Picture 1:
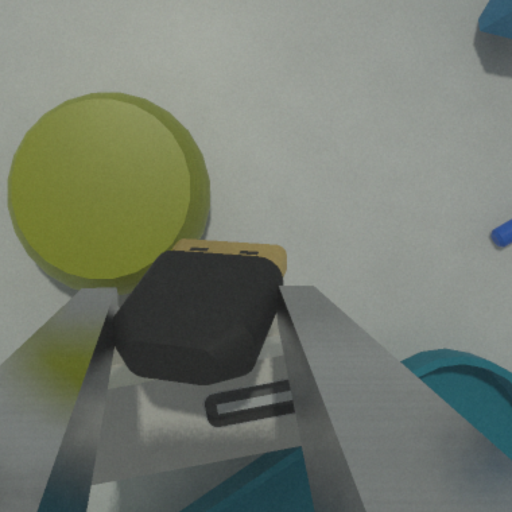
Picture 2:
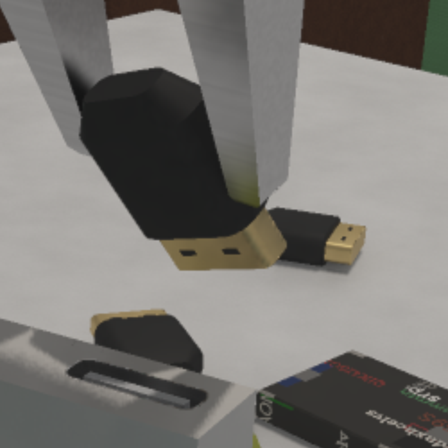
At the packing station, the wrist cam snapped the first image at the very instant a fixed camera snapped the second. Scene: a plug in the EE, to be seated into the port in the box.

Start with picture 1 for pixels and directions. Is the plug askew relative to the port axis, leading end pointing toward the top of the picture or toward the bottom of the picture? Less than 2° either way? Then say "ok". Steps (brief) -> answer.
Leading end at (230, 256)
30 mm back along its center line: (185, 335)
If it were straight, that would be at (238, 258)
The difference has a component of 79.0 px toward the bottom of the picture
At about 5.72 px/mm, that's 79.0 / 5.72 = 13.8 mm
Its tail end leans asin(13.8 / 30) = 27° that way, so its leading end points toward the top of the picture
Answer: up

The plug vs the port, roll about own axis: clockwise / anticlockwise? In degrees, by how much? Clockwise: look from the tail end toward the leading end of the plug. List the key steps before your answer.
Across its leading end, its midline runs from (177, 252) to (287, 260)
Matched to the port, that would run from (179, 261) to (285, 250)
So it's rolled about 11° clockwise
Answer: 11° clockwise

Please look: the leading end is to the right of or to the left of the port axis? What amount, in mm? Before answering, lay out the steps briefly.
Leading end at (230, 256), port at (259, 402)
Gap along the axis ≈ 11.4 mm
Pushed straight in, it lands at (228, 255)
Its miss has a component of 31.0 px to the left
Scale that way ≈ 4.44 px/mm
Offset = 31.0 / 4.44 = 7.0 mm
Answer: 7.0 mm left

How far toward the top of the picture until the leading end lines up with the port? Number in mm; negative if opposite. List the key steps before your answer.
Leading end at (230, 256), port at (259, 402)
Gap along the axis ≈ 11.4 mm
Pushed straight in, it lands at (228, 255)
Its miss has a component of 146.6 px toward the top of the picture
Scale that way ≈ 4.42 px/mm
Offset = 146.6 / 4.42 = 33.2 mm
Answer: -33.2

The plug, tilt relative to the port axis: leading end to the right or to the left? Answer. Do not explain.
right

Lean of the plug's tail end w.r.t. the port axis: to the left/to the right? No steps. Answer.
left
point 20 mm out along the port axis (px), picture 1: (267, 423)
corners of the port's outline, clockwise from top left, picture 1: (202, 395), (309, 375), (316, 408), (209, 429)
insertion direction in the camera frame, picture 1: [0.05, -0.01, 1.00]
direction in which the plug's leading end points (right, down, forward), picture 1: [0.34, -0.47, 0.81]
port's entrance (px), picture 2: (136, 383)
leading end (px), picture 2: (231, 257)
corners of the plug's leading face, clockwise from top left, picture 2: (194, 245), (291, 241), (271, 269), (174, 271)
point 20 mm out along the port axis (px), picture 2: (140, 271)
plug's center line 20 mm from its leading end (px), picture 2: (176, 170)
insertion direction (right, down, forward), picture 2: [-0.04, 0.88, 0.47]
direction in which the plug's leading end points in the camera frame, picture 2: [0.50, 0.68, 0.53]
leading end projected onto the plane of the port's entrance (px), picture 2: (227, 315)
